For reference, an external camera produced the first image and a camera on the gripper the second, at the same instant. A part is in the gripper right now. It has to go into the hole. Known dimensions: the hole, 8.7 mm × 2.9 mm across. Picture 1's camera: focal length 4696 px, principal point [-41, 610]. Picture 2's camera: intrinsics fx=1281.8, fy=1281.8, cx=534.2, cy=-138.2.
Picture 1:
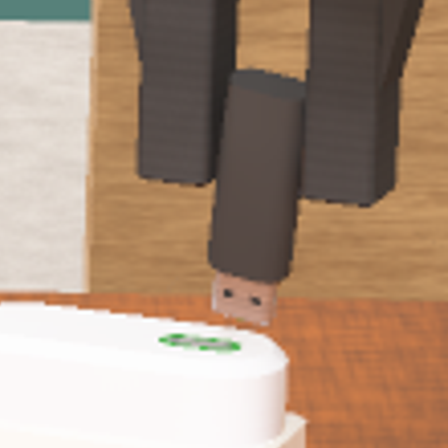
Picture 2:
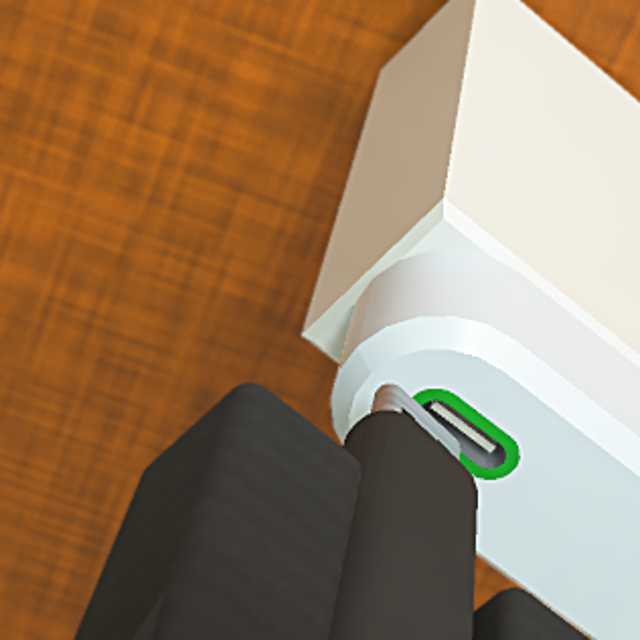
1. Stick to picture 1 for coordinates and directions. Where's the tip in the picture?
[242, 315]
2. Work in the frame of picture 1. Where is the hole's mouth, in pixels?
[200, 343]
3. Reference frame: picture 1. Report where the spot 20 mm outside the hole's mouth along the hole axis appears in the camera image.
[207, 192]
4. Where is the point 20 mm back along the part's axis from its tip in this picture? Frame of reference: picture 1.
[259, 177]
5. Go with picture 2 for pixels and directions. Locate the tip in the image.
[417, 422]
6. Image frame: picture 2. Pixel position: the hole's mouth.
[462, 434]
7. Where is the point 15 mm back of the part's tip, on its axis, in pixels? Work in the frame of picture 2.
[401, 535]
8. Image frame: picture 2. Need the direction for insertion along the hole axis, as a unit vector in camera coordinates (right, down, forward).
[0.02, -0.30, 0.95]
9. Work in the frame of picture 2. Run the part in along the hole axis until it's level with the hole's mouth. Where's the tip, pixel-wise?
[424, 378]
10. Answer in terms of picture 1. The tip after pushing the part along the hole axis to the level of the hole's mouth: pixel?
[240, 353]
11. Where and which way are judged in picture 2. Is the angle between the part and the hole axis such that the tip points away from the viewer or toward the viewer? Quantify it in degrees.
15° away
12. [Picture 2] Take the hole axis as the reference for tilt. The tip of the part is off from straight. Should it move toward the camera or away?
toward
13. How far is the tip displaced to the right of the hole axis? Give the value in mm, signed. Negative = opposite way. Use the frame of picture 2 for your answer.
-3.7
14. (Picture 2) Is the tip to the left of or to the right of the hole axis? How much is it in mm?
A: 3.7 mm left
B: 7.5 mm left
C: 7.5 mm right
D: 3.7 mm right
A
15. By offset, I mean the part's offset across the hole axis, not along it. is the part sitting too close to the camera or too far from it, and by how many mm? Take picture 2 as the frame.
too close to the camera, 5.1 mm
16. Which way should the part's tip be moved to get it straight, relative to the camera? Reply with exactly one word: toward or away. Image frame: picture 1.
toward
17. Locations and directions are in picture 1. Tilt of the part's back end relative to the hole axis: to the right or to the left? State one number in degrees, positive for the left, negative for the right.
-4
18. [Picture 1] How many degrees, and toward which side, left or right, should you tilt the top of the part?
4 degrees, left
